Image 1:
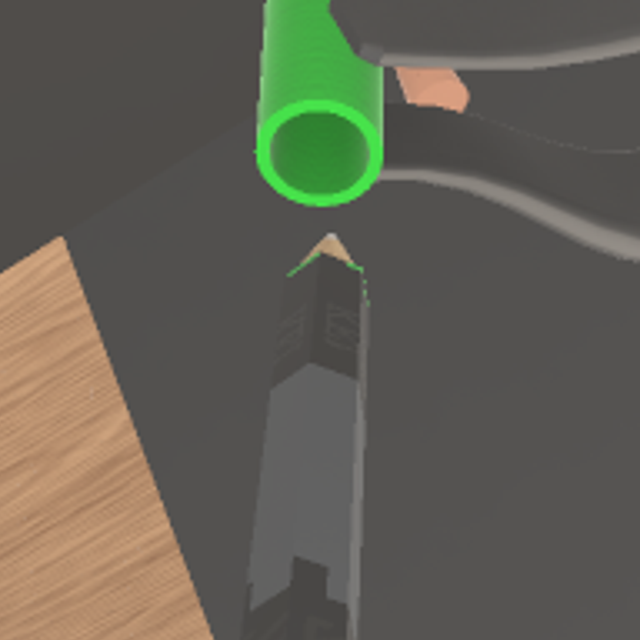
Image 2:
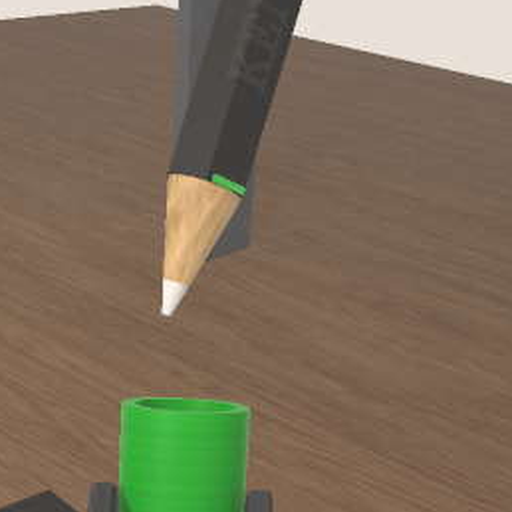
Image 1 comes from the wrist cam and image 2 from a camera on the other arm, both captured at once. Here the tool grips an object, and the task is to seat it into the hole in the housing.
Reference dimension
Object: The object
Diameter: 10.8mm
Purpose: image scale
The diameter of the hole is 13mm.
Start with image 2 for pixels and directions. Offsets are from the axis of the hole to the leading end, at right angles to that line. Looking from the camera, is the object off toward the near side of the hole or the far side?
Near side
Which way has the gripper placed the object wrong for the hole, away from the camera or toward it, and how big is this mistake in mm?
Toward the camera, 2.9 mm.
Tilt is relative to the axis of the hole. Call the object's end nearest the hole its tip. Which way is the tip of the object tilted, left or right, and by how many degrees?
Left, 14 degrees
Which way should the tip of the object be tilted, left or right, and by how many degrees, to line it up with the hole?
Right, 14 degrees
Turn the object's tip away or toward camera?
away
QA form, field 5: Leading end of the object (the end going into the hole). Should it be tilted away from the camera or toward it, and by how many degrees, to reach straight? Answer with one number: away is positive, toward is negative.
6°
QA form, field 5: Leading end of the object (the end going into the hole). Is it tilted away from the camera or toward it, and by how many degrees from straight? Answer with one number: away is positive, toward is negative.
-6°
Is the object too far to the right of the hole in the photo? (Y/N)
N
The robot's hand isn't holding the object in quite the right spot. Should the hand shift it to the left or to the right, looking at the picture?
It should shift it to the right.
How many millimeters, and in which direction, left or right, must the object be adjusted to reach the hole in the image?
3.0 mm, right
